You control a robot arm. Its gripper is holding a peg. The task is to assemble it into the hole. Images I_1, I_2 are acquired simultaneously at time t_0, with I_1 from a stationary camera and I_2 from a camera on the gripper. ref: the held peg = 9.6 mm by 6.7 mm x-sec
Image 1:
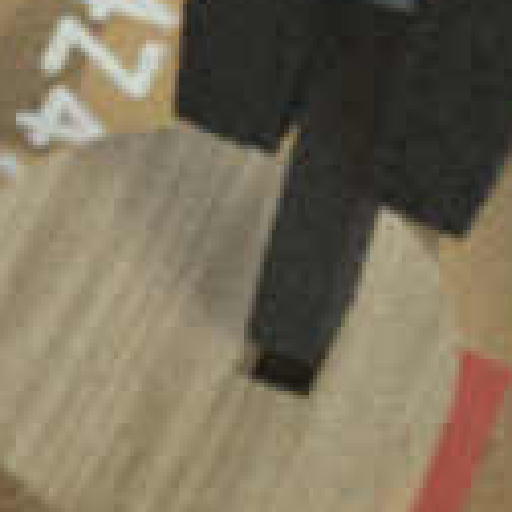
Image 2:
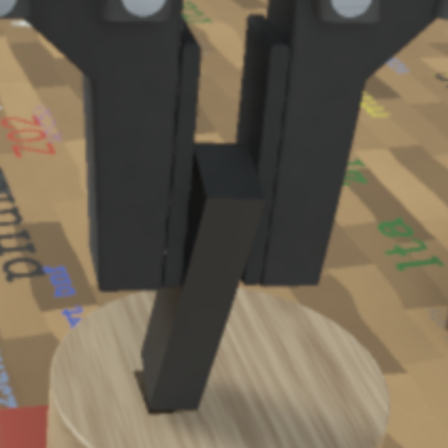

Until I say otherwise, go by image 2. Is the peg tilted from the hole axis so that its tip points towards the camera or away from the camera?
away
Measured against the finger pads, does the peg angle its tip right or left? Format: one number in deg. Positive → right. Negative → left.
-3
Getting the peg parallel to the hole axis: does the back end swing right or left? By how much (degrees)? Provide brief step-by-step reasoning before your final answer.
Tip at (168, 380)
30 mm back along its center line: (215, 216)
If it were straight, that would be at (190, 181)
The difference has a component of 28.2 px right
At about 8.4 px/mm, that's 28.2 / 8.4 = 3.4 mm
Its back end leans asin(3.4 / 30) = 7° that way, so its tip points left
Final answer: left, 7°
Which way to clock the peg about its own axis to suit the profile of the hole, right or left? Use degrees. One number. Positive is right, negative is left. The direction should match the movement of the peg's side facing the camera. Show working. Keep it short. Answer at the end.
Across its tip, its midline runs from (144, 380) to (193, 380)
Matched to the hole, that would run from (144, 382) to (192, 379)
So it's rolled about 5° left
Final answer: 5
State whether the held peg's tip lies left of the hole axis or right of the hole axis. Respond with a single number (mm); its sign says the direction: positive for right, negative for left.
0.3
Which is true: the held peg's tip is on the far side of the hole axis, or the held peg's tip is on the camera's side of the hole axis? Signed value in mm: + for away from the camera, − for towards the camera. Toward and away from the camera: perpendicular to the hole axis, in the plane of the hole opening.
-0.9
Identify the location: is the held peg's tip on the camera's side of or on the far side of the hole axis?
camera's side
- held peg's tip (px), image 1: (297, 323)
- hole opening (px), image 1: (289, 347)
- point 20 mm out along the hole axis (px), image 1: (328, 207)
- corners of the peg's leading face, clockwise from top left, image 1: (283, 282), (351, 309), (311, 366), (242, 338)
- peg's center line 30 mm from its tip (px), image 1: (373, 45)
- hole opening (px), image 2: (165, 390)
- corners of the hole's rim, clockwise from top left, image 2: (132, 370), (180, 366), (199, 410), (148, 415)
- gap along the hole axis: 2.4 mm
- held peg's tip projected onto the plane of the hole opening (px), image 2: (167, 394)
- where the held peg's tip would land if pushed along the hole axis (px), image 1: (293, 339)
